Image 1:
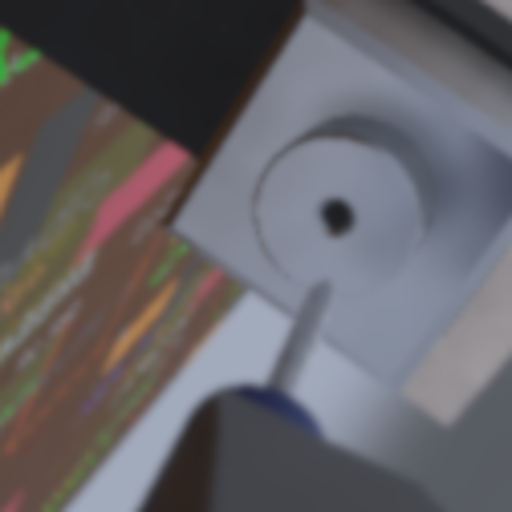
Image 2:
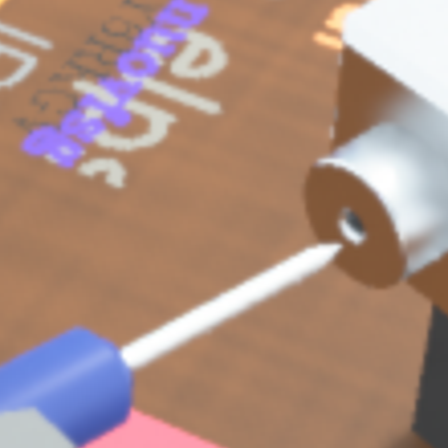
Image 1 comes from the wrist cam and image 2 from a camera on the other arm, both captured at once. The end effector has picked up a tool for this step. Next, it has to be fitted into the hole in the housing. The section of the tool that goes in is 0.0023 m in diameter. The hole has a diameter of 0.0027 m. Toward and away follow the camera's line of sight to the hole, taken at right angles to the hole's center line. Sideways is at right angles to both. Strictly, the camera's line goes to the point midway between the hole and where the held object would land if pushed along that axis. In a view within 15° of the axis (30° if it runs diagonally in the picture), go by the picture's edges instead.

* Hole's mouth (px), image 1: (334, 217)
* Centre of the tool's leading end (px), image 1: (327, 281)
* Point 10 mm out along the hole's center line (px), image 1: (305, 246)
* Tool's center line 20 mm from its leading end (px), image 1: (285, 378)
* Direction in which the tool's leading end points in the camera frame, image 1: [0.21, -0.45, 0.87]
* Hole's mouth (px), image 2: (351, 225)
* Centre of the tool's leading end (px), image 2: (339, 246)
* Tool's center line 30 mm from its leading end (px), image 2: (107, 371)
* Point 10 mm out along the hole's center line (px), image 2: (280, 270)
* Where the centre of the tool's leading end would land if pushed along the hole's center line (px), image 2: (376, 222)
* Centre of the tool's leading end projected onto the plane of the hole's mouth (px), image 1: (342, 264)
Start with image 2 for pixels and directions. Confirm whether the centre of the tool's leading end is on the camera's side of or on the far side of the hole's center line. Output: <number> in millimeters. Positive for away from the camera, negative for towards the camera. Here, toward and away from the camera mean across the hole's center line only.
-4
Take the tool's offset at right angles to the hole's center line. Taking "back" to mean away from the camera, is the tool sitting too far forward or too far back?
too far forward
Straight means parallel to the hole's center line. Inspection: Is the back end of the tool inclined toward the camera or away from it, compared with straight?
The back end is inclined 6° toward the camera.
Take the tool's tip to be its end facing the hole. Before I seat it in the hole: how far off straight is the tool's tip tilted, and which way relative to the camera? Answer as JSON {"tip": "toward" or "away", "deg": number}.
{"tip": "away", "deg": 6}
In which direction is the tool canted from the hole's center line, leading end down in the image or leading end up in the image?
Down
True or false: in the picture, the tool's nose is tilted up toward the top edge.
False
